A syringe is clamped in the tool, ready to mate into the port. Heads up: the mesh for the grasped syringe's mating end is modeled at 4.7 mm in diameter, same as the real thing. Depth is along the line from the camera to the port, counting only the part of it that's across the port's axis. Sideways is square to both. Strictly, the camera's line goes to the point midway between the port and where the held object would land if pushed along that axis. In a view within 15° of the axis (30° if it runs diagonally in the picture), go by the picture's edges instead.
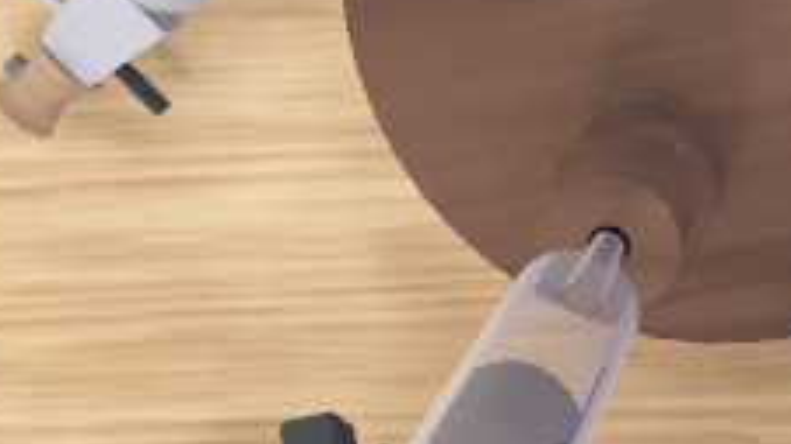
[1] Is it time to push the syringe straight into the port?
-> Yes. It's lined up and straight, so slide it straight in.
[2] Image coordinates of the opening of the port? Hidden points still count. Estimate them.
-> [608, 245]
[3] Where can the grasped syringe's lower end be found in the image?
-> [608, 247]
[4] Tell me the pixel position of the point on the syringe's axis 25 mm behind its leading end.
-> [571, 315]
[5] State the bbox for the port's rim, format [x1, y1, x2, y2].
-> [587, 224, 630, 266]
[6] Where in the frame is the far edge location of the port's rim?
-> [599, 263]
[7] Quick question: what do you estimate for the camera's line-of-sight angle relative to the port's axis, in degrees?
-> 19
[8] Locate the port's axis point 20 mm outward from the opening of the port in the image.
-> [580, 298]
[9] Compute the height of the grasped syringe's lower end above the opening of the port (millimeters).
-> 1
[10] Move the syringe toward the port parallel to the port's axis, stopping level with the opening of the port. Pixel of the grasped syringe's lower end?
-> [609, 245]
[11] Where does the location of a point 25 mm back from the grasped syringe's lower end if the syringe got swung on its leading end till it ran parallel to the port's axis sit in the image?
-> [571, 315]
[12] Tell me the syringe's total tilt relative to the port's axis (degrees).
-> 0
